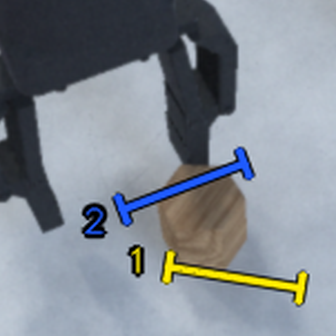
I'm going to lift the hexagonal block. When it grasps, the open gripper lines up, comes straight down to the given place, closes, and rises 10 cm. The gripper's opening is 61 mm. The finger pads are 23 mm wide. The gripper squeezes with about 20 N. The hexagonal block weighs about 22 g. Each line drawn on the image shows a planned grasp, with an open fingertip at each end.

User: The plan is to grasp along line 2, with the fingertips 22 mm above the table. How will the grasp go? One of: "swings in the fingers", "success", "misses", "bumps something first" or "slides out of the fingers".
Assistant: success
